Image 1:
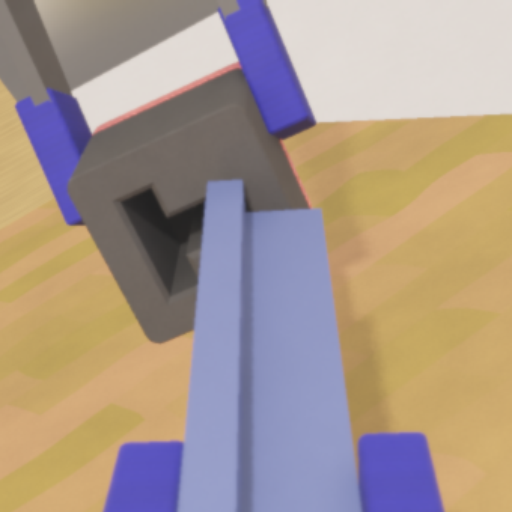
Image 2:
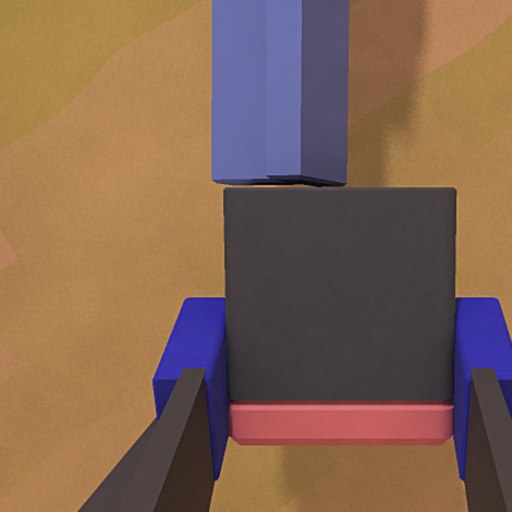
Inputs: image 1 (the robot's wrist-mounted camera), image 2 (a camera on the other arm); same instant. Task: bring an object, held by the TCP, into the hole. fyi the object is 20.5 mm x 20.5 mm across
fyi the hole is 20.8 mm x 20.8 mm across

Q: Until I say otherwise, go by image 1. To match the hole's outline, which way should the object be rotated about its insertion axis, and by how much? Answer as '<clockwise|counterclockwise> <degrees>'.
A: counterclockwise 21

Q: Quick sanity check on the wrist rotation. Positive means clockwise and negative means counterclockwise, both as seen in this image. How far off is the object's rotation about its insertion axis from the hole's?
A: 21°

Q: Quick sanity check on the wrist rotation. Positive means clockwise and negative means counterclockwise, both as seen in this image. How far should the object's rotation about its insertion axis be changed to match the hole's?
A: -21°

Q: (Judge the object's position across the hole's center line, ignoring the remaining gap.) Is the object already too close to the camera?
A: Yes

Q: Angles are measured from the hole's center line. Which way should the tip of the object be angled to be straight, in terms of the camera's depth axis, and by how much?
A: Away from the camera, 3°

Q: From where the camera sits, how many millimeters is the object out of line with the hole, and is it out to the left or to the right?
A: 13.6 mm, to the right

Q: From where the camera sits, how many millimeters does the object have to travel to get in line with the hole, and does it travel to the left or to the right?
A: 13.6 mm, to the left
